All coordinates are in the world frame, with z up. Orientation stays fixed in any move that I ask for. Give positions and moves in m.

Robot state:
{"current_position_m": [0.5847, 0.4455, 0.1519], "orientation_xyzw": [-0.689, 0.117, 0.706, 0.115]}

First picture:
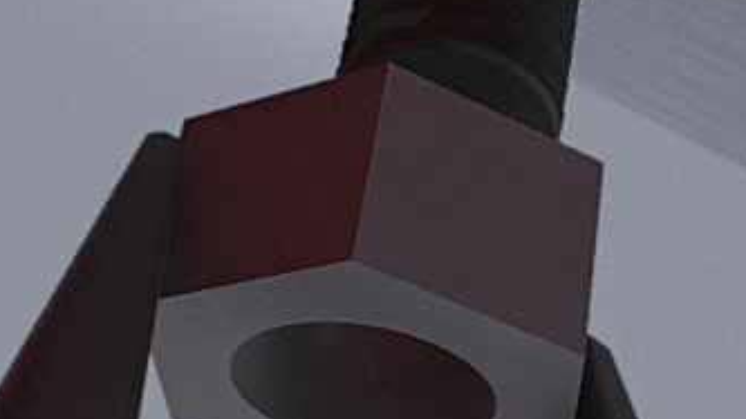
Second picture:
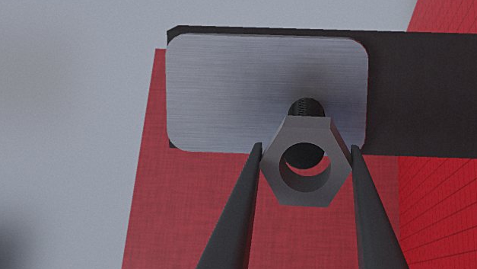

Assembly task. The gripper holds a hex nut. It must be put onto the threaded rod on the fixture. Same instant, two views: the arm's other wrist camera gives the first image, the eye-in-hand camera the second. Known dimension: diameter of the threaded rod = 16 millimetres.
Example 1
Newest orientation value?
[-0.689, 0.117, 0.706, 0.115]

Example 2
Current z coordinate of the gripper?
0.1519

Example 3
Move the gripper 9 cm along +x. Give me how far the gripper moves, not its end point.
[0.0900, 0.0000, 0.0000]
